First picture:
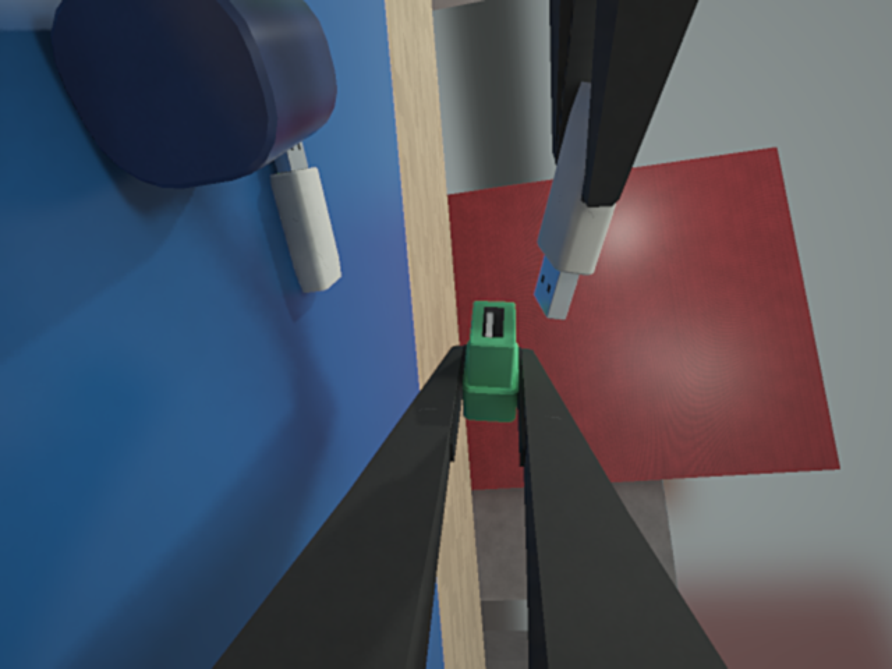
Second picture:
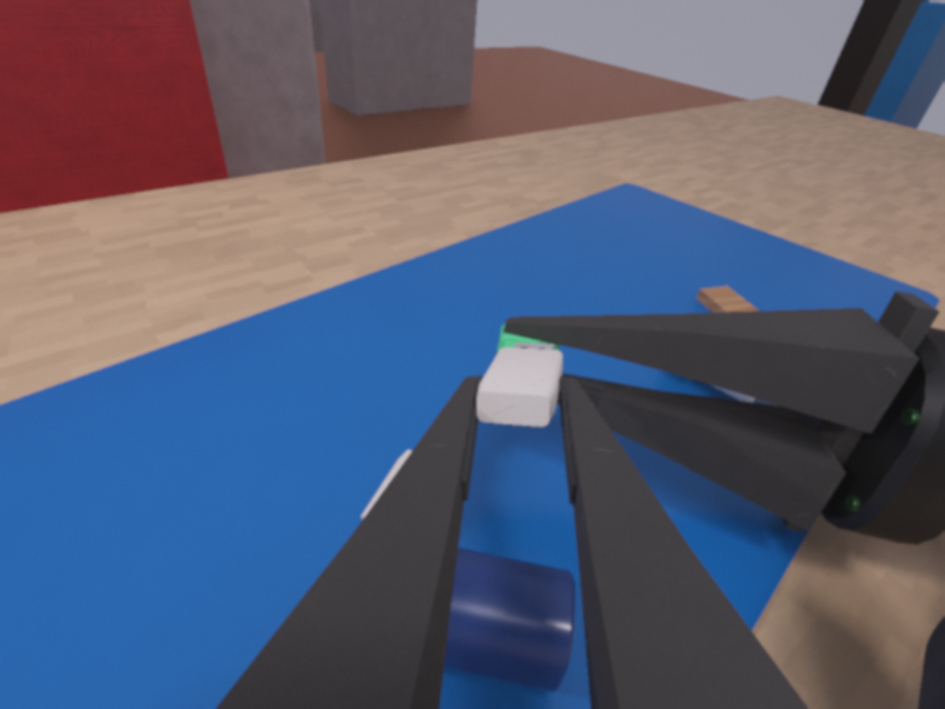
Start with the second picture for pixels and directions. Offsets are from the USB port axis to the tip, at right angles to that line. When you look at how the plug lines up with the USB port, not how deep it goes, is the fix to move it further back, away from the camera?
Yes

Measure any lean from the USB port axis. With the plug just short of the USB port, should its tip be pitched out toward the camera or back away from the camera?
Out toward the camera

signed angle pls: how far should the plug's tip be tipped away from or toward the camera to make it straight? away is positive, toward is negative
-11°

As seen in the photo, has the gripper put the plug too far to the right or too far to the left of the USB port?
It has put it too far to the right.

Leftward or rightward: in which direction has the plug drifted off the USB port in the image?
Rightward

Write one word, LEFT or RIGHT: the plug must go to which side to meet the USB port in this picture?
LEFT

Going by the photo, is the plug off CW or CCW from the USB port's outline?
It's off 10° CCW.

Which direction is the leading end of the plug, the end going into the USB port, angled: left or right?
right

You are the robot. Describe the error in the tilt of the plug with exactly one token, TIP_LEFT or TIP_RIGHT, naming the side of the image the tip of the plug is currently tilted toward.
TIP_RIGHT

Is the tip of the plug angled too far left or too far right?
Too far right
